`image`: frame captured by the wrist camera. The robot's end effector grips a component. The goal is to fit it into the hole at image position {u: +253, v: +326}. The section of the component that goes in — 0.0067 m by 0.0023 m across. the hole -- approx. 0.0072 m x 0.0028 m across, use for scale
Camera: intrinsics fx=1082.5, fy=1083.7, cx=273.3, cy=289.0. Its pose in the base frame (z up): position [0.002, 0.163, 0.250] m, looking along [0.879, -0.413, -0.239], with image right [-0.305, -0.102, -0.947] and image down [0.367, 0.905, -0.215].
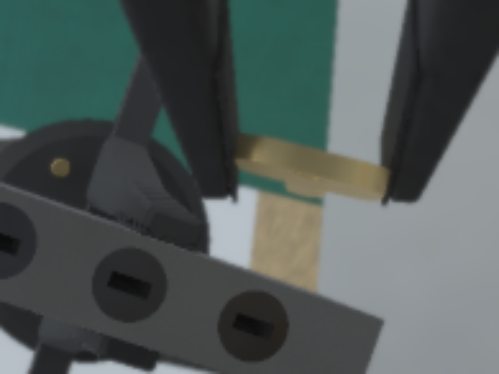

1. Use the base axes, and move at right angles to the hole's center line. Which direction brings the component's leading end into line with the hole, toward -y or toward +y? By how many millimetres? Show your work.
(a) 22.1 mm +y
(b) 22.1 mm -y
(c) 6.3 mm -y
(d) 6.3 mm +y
Move toward the bottom of the picture ≈ 25.2 mm, along [0.47, 0.88, 0.08]
Move away from the viewer ≈ -1.2 mm, along [0.07, 0.06, -1.00]
y: 25.2 × 0.88 + -1.2 × 0.06 = 22.1 mm
=> a

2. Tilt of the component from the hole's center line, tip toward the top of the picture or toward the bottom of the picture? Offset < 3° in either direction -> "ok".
ok

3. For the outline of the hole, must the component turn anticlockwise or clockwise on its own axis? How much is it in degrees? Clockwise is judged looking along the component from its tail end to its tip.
6° clockwise

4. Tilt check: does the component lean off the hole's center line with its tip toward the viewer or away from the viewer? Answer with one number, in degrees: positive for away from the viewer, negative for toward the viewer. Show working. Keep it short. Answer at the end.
Tip at (306, 189)
30 mm back along its center line: (309, 173)
If it were straight, that would be at (365, 195)
The difference has a component of 56.7 px toward the viewer
At about 6.58 px/mm, that's 56.7 / 6.58 = 8.6 mm
Its tail end leans asin(8.6 / 30) = 17° that way, so its tip points away from the viewer
=> 17

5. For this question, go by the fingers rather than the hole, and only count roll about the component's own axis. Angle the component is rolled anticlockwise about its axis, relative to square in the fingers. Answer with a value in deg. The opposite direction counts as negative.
-13

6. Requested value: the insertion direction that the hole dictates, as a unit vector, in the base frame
[0.88, -0.47, 0.04]

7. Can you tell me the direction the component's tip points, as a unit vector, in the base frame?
[0.87, -0.43, -0.25]

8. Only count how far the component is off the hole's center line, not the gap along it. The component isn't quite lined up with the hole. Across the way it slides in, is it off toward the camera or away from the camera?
away

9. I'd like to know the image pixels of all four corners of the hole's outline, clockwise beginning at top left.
(237, 312), (275, 325), (269, 340), (231, 327)

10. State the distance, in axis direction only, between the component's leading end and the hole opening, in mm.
1.0

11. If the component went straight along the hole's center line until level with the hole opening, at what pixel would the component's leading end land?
(305, 189)

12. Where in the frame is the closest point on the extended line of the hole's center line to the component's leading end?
(254, 327)
